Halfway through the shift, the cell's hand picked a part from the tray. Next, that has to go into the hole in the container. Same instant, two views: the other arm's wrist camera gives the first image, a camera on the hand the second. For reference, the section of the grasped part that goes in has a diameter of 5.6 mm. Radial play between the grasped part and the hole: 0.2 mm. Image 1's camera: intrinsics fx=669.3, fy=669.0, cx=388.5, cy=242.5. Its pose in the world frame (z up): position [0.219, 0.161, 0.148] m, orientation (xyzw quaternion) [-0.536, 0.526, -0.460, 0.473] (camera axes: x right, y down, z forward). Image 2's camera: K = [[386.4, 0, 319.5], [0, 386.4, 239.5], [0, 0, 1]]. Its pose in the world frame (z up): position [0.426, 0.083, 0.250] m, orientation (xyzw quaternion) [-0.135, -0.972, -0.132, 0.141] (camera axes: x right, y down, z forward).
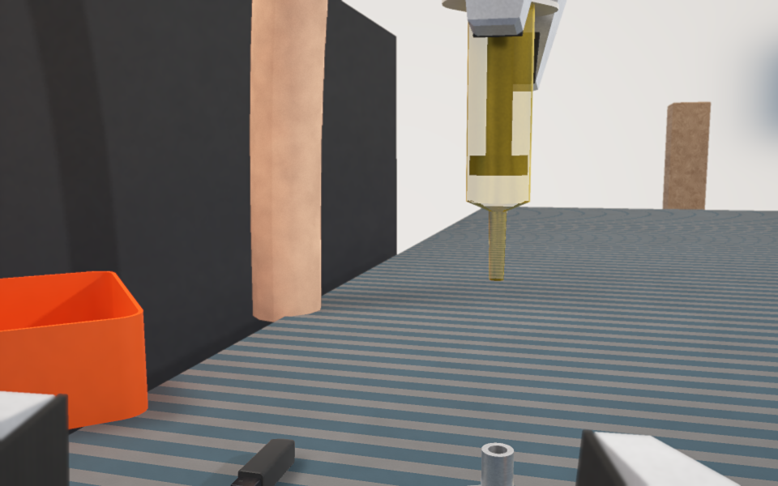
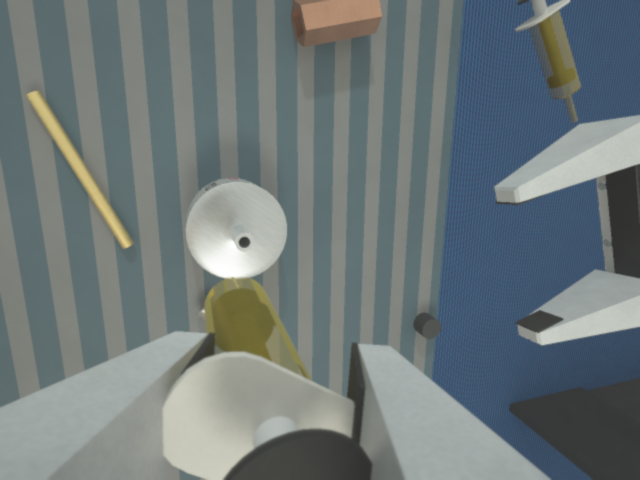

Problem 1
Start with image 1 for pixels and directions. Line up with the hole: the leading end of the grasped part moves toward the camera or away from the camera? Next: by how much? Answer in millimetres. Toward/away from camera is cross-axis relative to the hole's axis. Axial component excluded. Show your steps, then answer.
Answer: Image 1: leading end at [496, 279], hole at [497, 449]
Image 2: leading end at [229, 281], hole at [244, 242]
Let g be the gap along the axis, d the offset away from image 1's camera, and s the offset to the right in image 1
s ≈ -1.3 mm
In image 1 it looks 51.1 mm out along the axis: 0.91 g + 0.41 d = 51.1
In image 2 it looks -11.9 mm across the axis (right is positive): -0.94 d + 0.35 s = -11.9
Solving: g = 50.7 mm, d = 12.2 mm
Final answer: 12.2 mm toward

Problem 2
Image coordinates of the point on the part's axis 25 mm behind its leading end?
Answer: [497, 200]

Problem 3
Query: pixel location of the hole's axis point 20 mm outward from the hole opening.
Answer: [498, 386]

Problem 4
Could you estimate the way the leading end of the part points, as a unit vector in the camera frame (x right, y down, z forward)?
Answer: [0.00, 0.99, 0.13]

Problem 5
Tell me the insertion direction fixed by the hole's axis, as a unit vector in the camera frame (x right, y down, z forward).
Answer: [0.00, 0.99, 0.13]

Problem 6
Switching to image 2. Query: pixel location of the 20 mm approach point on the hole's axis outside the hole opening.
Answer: [250, 252]

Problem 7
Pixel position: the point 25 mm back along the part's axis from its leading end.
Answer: [237, 306]

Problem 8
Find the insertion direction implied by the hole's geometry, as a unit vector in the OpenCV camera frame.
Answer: [-0.31, -0.22, 0.93]

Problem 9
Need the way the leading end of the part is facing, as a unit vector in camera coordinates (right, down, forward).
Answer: [-0.31, -0.22, 0.93]

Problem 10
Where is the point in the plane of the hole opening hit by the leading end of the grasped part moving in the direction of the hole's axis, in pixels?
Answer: [220, 249]

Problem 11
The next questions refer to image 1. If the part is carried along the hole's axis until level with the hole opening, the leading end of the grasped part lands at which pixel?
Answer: [493, 433]

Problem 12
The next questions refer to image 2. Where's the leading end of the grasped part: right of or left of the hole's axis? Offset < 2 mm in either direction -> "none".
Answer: Left

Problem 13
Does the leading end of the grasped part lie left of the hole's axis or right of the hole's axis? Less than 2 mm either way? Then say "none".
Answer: Left
